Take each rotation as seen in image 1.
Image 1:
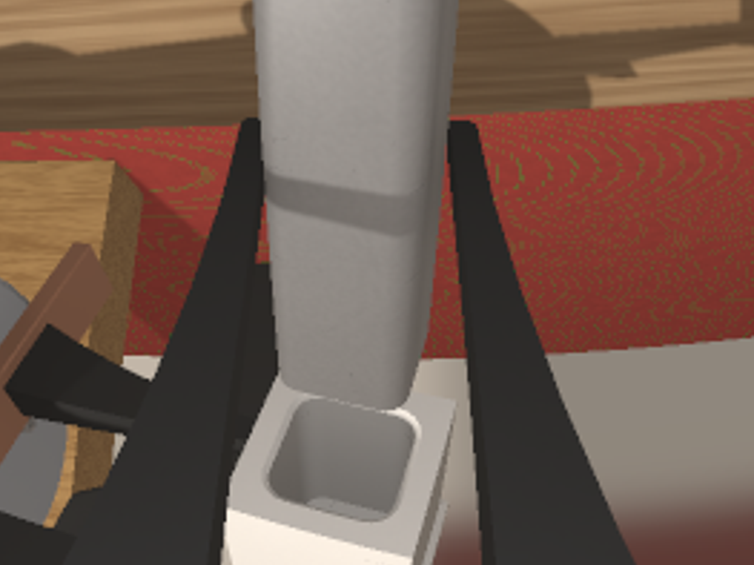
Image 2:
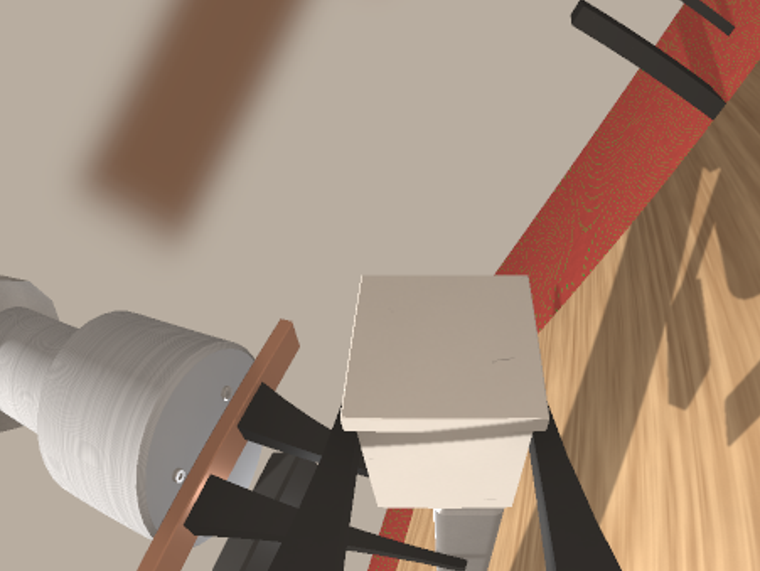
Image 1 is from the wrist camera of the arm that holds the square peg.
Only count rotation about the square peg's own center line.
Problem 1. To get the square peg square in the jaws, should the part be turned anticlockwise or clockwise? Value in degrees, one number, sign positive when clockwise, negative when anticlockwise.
-15
